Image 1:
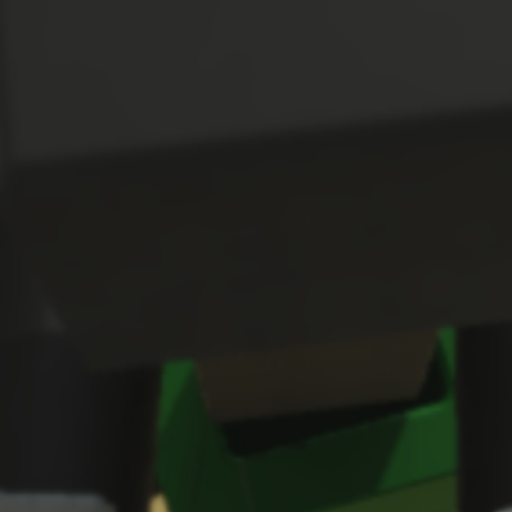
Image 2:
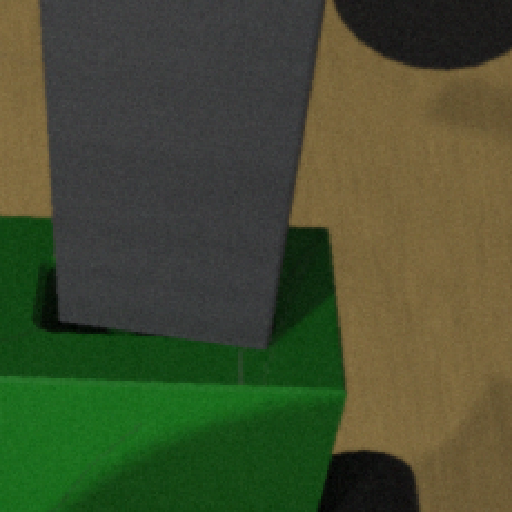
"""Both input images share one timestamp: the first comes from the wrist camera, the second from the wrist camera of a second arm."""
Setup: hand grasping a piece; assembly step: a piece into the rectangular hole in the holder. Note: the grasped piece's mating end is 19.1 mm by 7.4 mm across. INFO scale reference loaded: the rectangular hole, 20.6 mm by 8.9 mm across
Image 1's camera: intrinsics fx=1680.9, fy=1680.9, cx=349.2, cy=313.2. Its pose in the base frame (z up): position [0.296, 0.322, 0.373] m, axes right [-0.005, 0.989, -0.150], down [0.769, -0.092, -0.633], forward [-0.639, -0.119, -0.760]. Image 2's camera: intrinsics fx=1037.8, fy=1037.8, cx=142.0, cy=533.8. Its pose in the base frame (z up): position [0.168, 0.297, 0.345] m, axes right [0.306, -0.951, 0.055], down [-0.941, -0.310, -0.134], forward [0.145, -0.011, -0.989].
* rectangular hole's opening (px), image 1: [328, 382]
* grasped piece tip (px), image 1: [309, 370]
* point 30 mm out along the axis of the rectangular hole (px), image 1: [335, 295]
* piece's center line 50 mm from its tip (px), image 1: [315, 192]
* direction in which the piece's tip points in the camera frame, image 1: [-0.03, 0.25, 0.97]
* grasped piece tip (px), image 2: [168, 307]
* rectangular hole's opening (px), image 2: [154, 296]
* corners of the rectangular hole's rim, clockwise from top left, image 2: [47, 259], [264, 268], [268, 335], [39, 326]
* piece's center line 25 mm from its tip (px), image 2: [182, 44]
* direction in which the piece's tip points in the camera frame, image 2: [-0.02, 0.57, 0.82]
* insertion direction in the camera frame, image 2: [-0.02, 0.57, 0.82]
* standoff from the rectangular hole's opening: 0.1 mm
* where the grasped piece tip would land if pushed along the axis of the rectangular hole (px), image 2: [168, 308]
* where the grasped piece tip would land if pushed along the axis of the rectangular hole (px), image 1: [309, 370]
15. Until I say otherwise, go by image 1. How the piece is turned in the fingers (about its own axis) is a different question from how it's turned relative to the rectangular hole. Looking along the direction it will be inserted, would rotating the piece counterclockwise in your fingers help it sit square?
No
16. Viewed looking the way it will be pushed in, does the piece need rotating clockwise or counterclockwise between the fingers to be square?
clockwise
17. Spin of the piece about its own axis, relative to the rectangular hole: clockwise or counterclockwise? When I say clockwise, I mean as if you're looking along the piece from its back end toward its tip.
clockwise
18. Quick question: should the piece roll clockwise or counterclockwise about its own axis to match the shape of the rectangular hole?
counterclockwise
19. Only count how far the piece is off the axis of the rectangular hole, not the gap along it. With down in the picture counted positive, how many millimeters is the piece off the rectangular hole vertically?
-1.1 mm
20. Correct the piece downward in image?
Yes
